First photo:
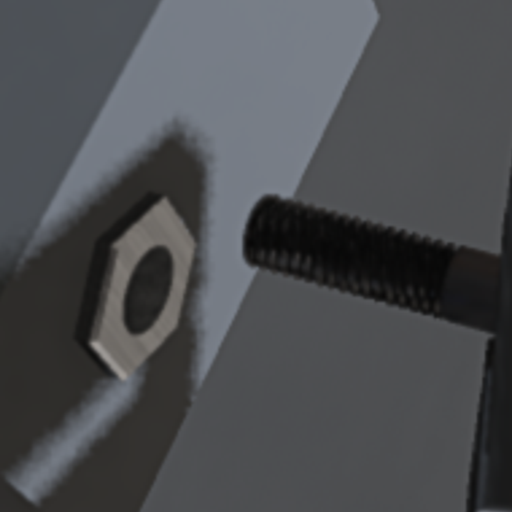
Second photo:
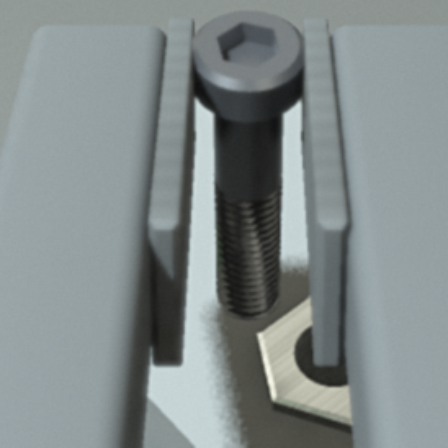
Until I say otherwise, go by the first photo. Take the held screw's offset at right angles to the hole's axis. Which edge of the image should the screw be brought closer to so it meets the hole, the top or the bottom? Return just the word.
bottom

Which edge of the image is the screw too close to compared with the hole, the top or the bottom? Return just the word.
top

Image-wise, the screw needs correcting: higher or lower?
Lower

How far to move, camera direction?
4.1 mm away from the camera.

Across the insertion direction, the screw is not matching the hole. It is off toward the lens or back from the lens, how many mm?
Toward the lens, 4.1 mm.

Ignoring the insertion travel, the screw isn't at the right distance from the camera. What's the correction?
Move it farther from the camera.

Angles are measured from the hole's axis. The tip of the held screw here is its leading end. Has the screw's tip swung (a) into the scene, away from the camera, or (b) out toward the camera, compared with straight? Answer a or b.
b

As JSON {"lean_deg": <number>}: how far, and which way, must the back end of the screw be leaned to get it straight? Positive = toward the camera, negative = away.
{"lean_deg": 2.2}
